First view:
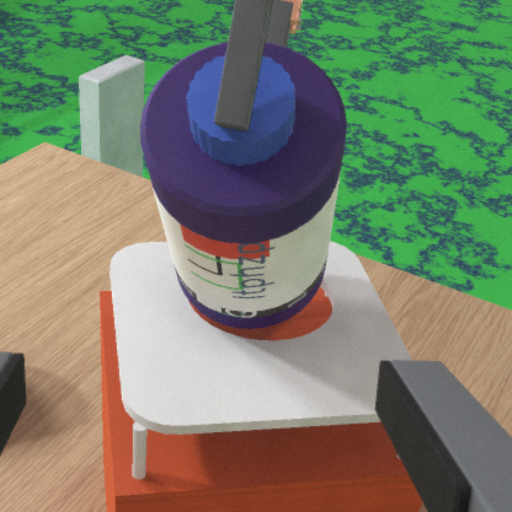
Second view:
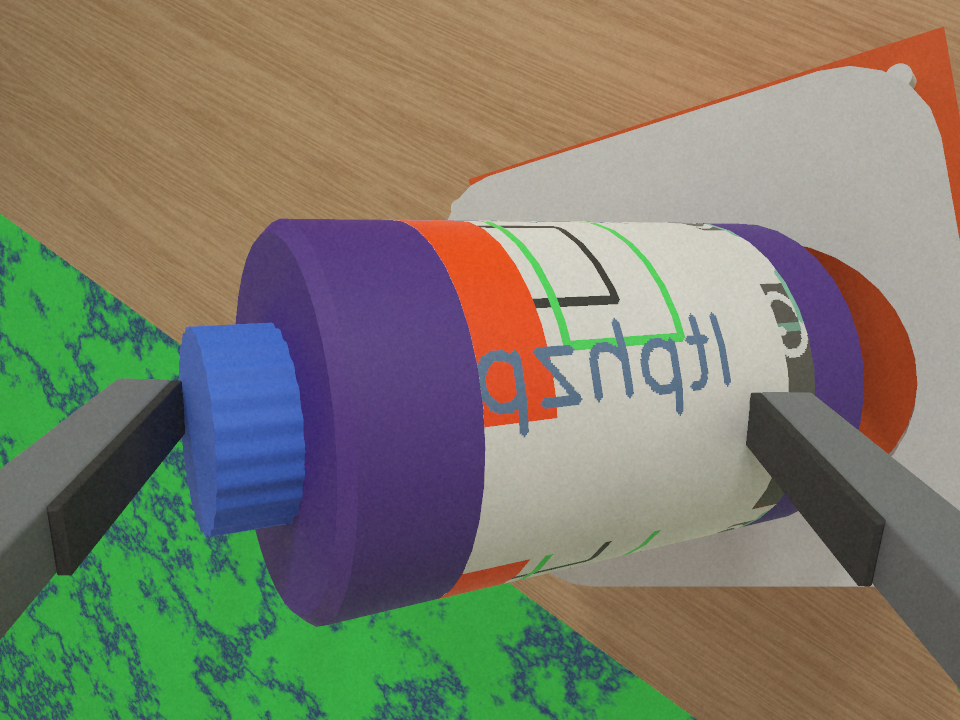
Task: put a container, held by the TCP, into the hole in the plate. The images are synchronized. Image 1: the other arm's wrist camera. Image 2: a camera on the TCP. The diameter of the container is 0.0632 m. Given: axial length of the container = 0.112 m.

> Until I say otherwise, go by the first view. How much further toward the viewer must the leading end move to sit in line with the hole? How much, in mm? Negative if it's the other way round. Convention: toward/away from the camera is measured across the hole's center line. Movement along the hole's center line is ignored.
-2

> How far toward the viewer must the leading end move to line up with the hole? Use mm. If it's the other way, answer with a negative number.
-2

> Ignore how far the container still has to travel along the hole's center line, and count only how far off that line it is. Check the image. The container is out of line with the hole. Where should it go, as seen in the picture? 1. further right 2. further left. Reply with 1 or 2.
1

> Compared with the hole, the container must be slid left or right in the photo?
Right

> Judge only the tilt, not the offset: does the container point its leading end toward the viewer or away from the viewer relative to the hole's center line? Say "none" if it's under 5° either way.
Away

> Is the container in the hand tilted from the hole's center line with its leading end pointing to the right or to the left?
Right

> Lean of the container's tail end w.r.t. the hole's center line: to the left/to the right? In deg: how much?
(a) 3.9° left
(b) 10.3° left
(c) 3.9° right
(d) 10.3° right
a
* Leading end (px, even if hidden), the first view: [250, 260]
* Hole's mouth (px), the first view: [260, 293]
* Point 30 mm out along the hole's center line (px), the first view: [268, 235]
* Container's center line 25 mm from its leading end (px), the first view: [248, 233]
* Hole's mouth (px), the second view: [761, 379]
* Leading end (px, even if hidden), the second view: [739, 372]
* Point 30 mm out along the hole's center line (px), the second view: [732, 416]
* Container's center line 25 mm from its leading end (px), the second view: [649, 381]
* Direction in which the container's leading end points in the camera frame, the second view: [0.88, -0.07, 0.47]
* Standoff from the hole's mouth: 18 mm
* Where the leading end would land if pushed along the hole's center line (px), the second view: [755, 353]
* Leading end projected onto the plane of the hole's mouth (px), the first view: [246, 294]

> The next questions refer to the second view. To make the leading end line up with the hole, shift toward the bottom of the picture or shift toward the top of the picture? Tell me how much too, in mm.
6 mm down

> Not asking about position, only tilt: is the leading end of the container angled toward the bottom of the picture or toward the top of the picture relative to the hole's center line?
Down

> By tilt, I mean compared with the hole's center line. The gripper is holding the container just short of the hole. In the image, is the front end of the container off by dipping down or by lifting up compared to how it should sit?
down
